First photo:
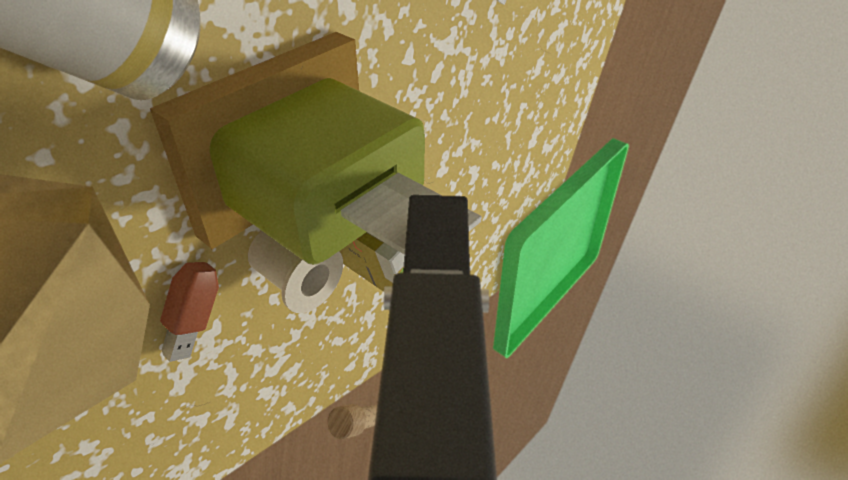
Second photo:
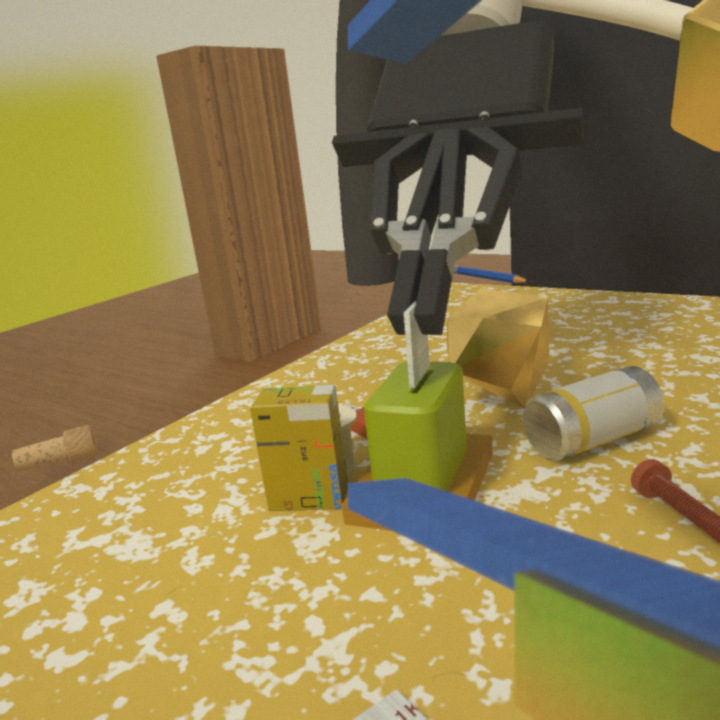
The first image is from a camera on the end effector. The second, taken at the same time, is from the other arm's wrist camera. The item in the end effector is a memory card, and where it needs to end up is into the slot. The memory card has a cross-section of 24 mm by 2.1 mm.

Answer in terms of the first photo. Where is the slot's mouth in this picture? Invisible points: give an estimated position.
(367, 188)

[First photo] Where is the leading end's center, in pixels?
(370, 193)

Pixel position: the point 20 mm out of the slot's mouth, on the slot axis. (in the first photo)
(417, 217)

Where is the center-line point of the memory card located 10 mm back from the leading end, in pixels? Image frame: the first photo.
(395, 207)

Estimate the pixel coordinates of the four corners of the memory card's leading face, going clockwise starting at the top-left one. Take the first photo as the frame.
(340, 210), (397, 172), (398, 177), (340, 215)

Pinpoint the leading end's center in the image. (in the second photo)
(420, 376)

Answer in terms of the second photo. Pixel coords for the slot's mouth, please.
(421, 381)

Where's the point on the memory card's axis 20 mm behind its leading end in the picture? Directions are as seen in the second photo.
(417, 331)

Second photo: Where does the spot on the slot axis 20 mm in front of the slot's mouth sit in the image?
(418, 336)

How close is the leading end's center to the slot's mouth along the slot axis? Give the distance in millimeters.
1.7 mm

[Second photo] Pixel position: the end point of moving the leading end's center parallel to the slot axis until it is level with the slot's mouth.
(420, 380)

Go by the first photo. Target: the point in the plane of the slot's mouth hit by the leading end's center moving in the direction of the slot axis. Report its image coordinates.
(366, 191)
